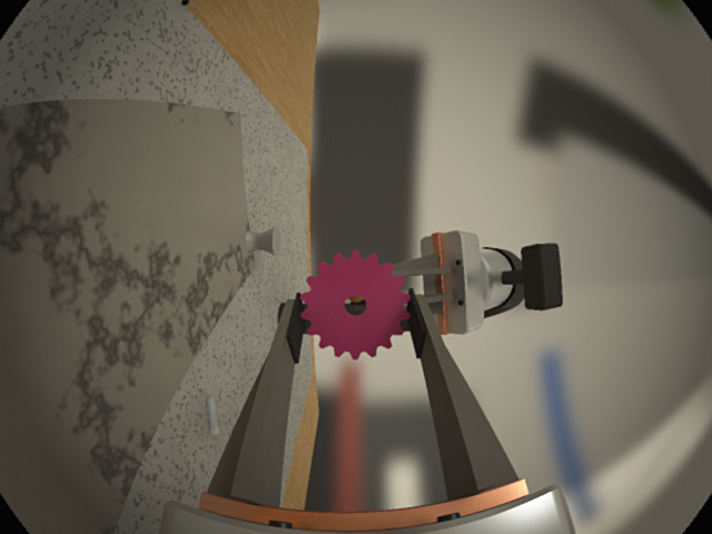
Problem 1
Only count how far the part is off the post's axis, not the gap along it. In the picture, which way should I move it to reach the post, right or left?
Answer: left

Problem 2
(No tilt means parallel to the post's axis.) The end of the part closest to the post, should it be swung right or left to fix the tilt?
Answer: It should be swung right.

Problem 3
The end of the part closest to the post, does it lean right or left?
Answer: It leans left.

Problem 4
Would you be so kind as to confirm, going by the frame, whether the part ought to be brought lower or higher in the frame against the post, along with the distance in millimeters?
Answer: Higher, 5 mm

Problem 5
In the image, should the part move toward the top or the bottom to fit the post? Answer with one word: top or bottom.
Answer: top

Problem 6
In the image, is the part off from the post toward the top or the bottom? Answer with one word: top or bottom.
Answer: bottom
